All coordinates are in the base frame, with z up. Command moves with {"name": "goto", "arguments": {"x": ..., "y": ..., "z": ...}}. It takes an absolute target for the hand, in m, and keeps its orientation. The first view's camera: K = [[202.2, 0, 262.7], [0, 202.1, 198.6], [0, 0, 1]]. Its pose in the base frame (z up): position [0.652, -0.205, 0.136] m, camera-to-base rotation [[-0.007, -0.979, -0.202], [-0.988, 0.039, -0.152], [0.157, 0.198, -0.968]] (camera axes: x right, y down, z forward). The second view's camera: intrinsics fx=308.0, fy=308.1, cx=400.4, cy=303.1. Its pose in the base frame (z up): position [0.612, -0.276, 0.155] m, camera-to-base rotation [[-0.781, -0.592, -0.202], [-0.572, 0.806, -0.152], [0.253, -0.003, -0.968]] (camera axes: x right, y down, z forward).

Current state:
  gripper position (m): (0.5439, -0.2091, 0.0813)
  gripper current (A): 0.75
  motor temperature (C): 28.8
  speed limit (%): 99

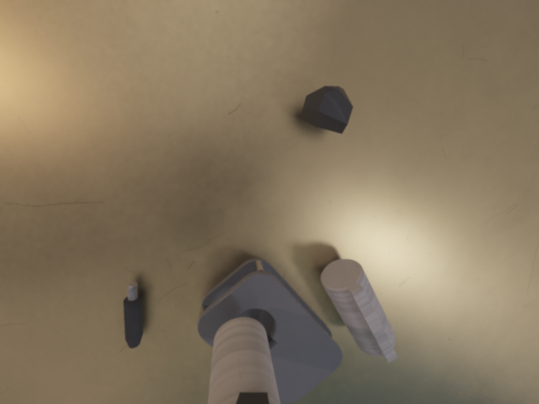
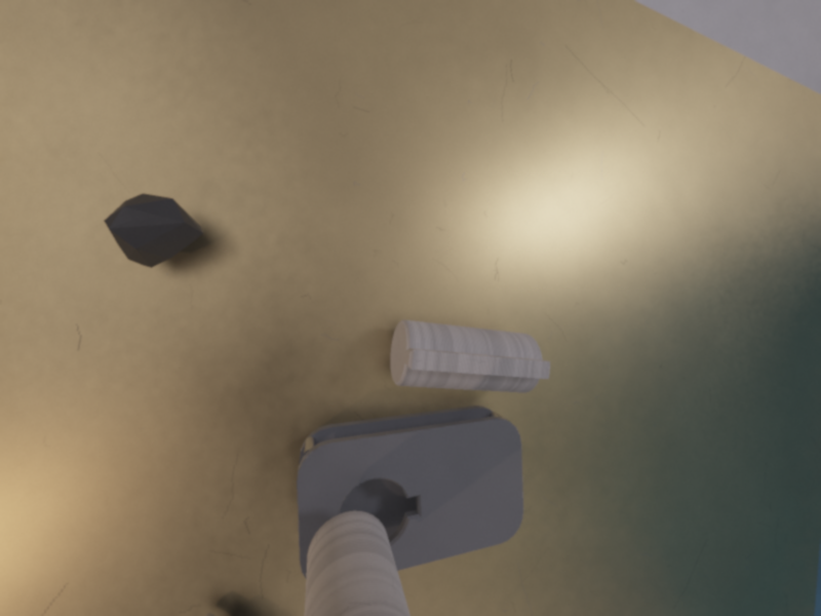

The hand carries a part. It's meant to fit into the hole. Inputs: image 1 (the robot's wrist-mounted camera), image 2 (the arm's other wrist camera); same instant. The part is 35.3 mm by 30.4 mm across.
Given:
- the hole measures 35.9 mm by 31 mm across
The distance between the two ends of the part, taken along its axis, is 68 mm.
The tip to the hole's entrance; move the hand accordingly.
{"name": "goto", "arguments": {"x": 0.5346, "y": -0.2176, "z": 0.0674}}
